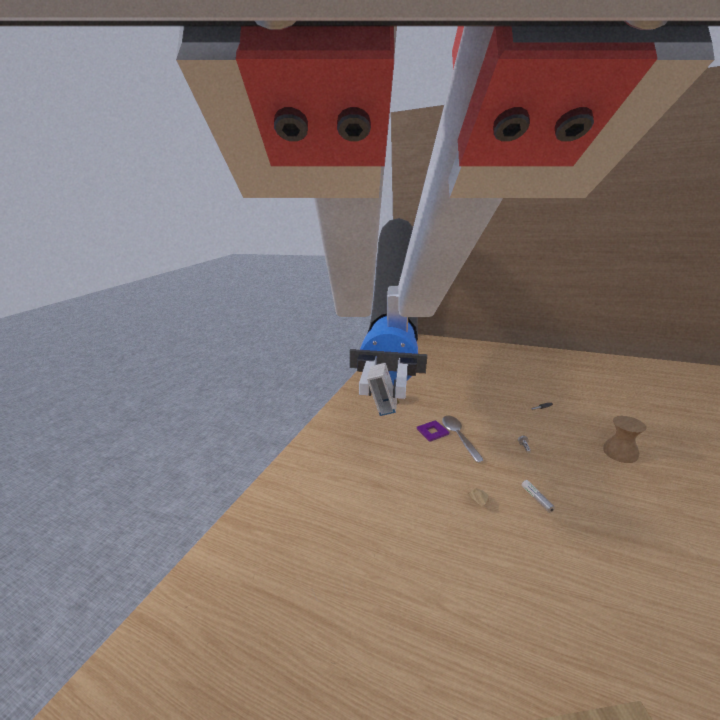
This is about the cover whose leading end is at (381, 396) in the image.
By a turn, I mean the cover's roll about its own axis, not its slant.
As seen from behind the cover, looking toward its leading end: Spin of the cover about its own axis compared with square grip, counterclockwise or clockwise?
Clockwise
